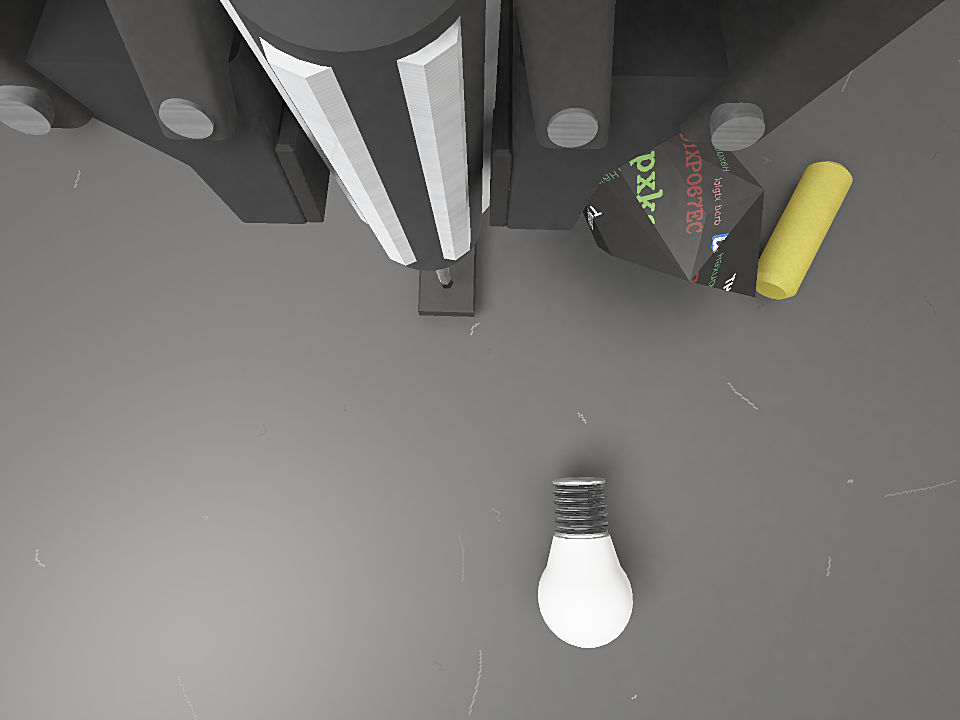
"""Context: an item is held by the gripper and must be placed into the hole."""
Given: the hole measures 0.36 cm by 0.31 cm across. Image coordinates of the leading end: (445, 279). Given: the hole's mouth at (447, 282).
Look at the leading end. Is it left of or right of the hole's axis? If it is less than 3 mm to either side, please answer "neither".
neither

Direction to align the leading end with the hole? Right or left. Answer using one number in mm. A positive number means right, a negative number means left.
0.4

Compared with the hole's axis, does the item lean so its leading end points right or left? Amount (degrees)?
2° right

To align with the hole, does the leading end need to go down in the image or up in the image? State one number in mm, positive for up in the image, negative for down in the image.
0.6

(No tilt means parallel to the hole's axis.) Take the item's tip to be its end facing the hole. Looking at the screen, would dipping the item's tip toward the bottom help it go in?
Yes

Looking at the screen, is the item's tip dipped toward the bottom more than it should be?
No

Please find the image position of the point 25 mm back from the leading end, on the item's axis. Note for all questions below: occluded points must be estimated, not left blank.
(438, 256)

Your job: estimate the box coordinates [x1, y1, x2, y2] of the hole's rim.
[440, 277, 453, 288]

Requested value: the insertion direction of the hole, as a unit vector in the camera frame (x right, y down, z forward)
[-0.04, 0.12, 0.99]

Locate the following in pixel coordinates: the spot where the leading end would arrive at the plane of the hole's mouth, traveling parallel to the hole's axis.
(445, 284)

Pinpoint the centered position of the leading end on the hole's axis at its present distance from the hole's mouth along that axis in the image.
(446, 277)

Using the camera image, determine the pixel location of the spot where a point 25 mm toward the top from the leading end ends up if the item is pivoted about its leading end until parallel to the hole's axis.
(442, 249)

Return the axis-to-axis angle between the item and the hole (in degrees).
4
